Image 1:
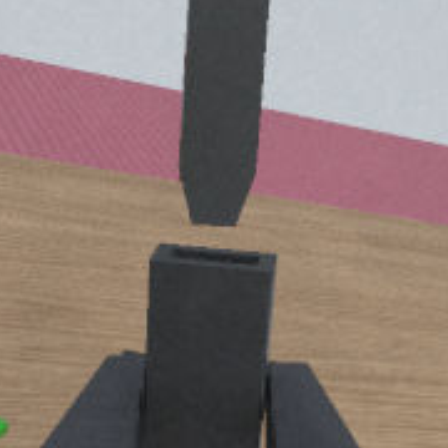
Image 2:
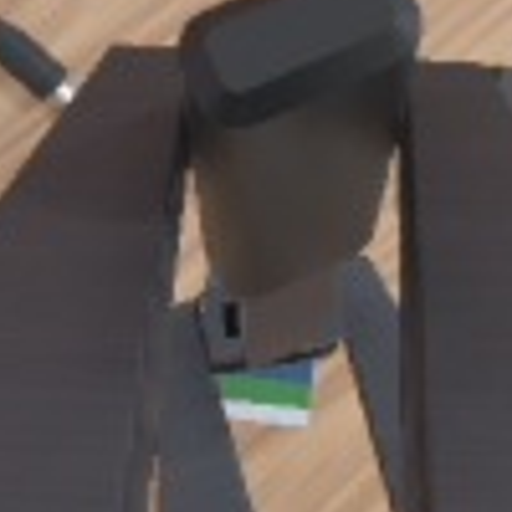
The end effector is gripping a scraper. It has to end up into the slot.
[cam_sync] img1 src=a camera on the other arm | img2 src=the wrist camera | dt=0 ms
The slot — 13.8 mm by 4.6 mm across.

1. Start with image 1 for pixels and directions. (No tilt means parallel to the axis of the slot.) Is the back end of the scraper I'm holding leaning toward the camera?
No.
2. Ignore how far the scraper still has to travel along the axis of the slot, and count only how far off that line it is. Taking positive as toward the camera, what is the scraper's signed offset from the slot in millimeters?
+5.5 mm
